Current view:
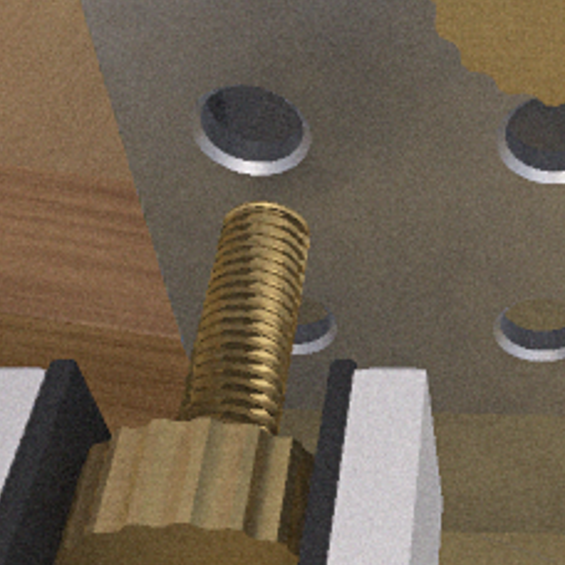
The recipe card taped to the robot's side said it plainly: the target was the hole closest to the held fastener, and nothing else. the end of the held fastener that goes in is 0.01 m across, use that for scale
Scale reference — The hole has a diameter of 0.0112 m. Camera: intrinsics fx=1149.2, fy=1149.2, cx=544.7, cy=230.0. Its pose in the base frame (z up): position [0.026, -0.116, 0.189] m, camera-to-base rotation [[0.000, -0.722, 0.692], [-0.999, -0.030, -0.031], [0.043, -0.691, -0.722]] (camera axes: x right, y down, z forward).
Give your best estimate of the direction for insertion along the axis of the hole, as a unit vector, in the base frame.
[1.00, 0.00, 0.00]

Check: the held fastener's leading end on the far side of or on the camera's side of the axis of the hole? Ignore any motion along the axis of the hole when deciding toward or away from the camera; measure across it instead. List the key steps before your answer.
Tip at [267, 228], hole at [250, 131]
Gap along the axis ≈ 5.7 mm
Pushed straight in, it lands at [275, 192]
Its miss has a component of 53.3 px away from the camera
Scale that way ≈ 6.31 px/mm
Offset = 53.3 / 6.31 = 8.4 mm
Answer: far side

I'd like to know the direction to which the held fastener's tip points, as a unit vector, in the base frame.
[1.00, 0.01, 0.04]

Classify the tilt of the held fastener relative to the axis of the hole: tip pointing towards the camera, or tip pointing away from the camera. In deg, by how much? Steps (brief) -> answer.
If it were straight, the held fastener would be seen about 48° from end-on
It's seen about 50° from end-on
Its rear end leans 50 - 48 = 2° away from the camera, so its tip points towards the camera
Answer: 2 deg towards

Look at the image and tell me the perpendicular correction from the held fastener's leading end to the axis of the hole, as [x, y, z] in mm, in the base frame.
[0.0, 1.6, 9.3]

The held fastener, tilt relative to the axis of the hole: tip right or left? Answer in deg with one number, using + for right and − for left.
-1

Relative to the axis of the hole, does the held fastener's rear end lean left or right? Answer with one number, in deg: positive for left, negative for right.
-1

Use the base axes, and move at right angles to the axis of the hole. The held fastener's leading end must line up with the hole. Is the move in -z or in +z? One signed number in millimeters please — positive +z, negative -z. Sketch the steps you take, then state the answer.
Move right ≈ -4.3 mm, along [0.00, -0.95, -0.30]
Move away from the camera ≈ -8.4 mm, along [0.00, 0.30, -0.95]
z: -4.3 × -0.3 + -8.4 × -0.95 = 9.3 mm
Answer: 9.3
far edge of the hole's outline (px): [242, 166]
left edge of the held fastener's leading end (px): [224, 218]
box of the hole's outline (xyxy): [198, 91, 302, 168]
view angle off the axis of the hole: 43 deg
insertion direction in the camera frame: [0.00, -0.72, 0.69]
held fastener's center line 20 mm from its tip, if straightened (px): [234, 371]
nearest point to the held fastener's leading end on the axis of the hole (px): [241, 167]
